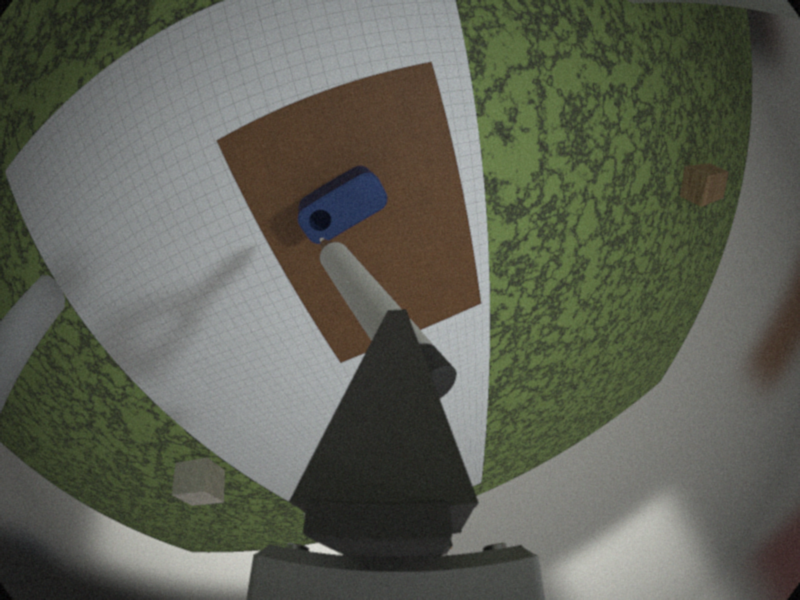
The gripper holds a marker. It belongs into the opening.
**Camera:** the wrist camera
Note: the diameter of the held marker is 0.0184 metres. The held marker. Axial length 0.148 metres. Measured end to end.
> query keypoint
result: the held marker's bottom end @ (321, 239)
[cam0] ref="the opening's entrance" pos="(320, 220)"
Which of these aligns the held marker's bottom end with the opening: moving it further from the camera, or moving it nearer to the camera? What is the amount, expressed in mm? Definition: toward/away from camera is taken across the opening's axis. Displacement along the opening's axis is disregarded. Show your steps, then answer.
Leading end at (321, 239), opening at (320, 220)
Gap along the axis ≈ 40.7 mm
Pushed straight in, it lands at (318, 220)
Its miss has a component of 0.1 px further from the camera
Scale that way ≈ 1.12 px/mm
Offset = 0.1 / 1.12 = 0.1 mm
Answer: 0.1 mm nearer

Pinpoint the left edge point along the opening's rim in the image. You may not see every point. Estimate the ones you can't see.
(308, 222)

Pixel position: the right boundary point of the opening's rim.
(331, 218)

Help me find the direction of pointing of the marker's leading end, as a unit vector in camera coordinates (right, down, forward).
[-0.47, -0.50, 0.73]

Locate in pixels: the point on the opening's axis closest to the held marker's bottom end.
(322, 238)
